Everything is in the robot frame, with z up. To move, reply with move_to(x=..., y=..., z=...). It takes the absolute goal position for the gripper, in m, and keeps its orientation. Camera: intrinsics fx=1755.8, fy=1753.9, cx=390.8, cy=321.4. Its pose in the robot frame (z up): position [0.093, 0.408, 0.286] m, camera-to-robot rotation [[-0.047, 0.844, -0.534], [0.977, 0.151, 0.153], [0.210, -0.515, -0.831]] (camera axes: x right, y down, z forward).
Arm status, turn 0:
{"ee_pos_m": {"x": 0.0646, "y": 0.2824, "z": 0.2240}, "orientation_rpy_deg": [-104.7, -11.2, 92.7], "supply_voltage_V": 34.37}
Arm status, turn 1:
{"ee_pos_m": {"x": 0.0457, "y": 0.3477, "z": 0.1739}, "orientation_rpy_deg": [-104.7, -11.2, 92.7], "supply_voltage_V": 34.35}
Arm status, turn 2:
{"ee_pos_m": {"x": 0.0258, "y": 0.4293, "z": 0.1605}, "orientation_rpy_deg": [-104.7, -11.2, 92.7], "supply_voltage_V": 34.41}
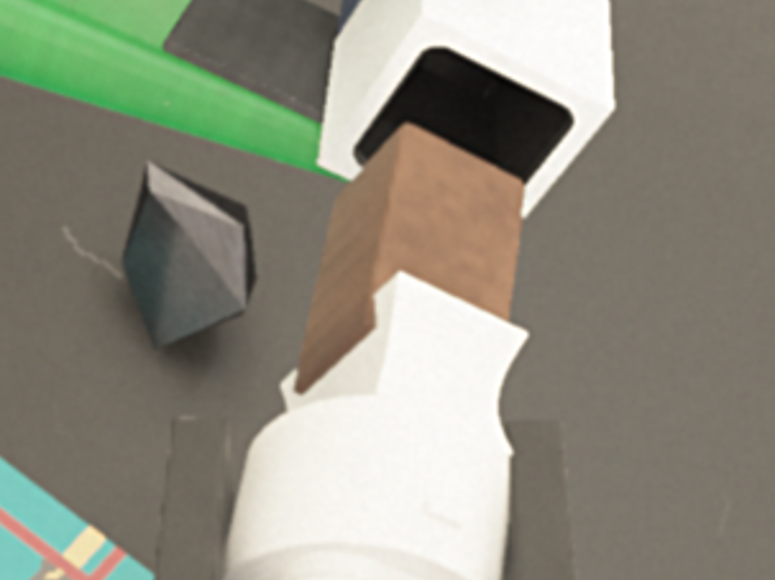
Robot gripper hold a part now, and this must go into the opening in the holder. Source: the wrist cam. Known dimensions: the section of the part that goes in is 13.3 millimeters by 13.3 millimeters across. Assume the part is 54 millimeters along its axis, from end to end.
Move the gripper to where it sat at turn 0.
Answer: move_to(x=0.0646, y=0.2824, z=0.2240)
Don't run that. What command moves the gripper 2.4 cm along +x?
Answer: move_to(x=0.0498, y=0.4293, z=0.1605)
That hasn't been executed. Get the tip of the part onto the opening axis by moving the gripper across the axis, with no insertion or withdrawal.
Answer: move_to(x=0.0253, y=0.4315, z=0.1631)
